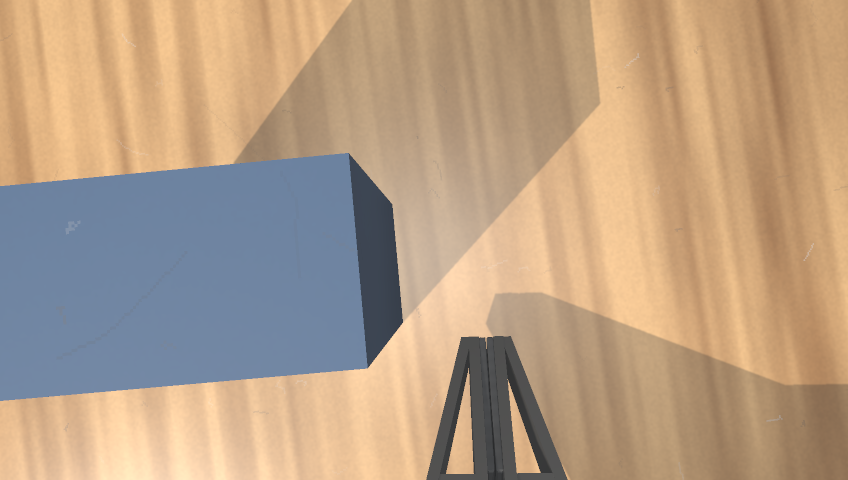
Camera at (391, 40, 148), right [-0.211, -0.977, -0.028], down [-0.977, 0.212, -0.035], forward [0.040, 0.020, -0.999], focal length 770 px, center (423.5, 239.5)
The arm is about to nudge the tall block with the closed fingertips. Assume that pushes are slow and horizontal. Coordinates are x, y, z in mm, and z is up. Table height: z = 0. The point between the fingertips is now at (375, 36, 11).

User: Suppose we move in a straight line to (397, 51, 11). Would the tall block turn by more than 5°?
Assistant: Yes

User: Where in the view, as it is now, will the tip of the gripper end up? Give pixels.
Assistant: (377, 245)
